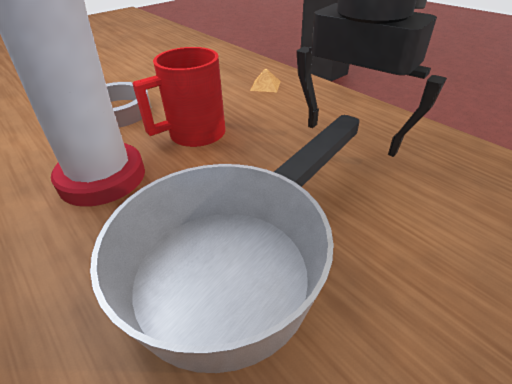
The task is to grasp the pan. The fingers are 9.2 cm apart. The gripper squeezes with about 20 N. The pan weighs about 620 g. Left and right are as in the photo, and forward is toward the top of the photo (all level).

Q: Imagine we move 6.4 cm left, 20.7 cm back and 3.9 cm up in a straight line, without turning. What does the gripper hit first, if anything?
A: The pan
